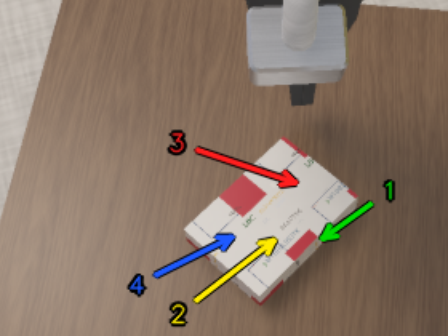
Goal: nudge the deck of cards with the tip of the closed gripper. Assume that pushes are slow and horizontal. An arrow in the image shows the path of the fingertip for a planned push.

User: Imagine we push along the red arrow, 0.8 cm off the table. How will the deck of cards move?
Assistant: It slides, and turns clockwise by about 35° (seen from above).
